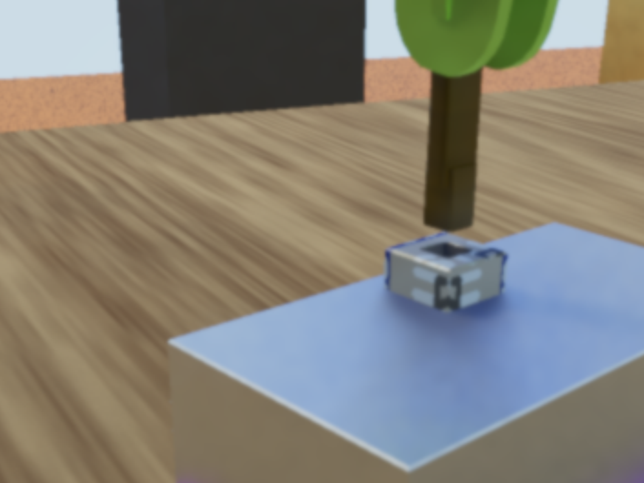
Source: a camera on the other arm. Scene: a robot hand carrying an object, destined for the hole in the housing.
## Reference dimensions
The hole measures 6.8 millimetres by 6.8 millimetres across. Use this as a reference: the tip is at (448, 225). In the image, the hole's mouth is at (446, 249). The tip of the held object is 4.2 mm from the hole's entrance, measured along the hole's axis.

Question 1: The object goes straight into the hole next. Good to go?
Yes. It's lined up and straight, so slide it straight in.
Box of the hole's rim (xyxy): [418, 240, 474, 258]
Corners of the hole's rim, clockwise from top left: (418, 248), (445, 240), (474, 250), (448, 258)
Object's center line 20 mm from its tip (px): (455, 105)
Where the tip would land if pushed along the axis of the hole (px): (446, 249)
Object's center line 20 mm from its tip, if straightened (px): (455, 105)
